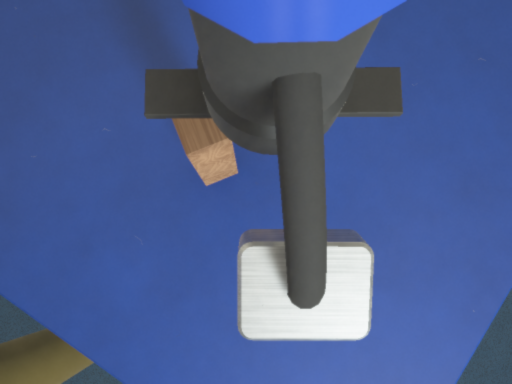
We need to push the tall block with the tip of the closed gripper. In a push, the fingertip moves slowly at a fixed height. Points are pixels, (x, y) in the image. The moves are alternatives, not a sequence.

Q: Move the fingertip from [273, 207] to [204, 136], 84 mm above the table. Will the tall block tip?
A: Yes.

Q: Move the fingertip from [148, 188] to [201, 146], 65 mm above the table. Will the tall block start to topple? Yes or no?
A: Yes
